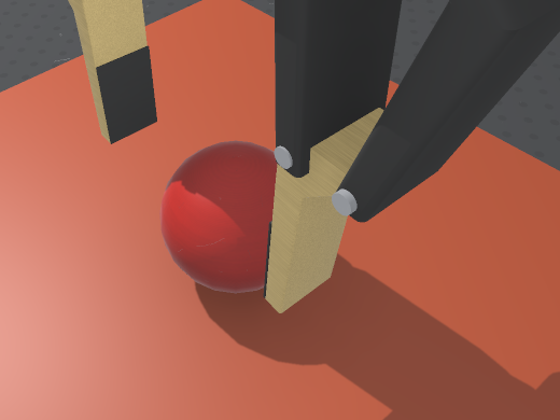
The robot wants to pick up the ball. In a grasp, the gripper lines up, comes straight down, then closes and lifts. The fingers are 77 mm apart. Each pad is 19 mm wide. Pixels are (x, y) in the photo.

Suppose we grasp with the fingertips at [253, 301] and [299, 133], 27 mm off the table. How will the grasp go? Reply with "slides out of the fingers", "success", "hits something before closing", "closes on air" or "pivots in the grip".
success
